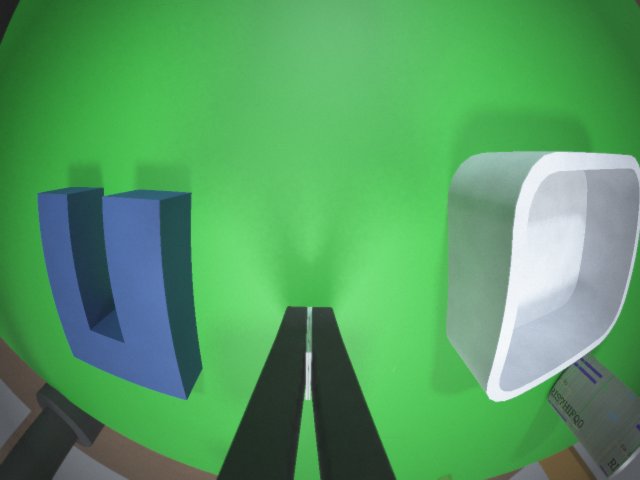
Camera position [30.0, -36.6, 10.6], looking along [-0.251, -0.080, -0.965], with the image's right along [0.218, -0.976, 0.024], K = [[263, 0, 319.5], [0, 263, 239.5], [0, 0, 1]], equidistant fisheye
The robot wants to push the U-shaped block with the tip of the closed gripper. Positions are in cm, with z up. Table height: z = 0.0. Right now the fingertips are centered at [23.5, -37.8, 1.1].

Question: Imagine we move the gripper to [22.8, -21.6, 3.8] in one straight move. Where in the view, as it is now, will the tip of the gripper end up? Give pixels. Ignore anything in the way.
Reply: [17, 275]

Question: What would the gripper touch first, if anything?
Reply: The U-shaped block
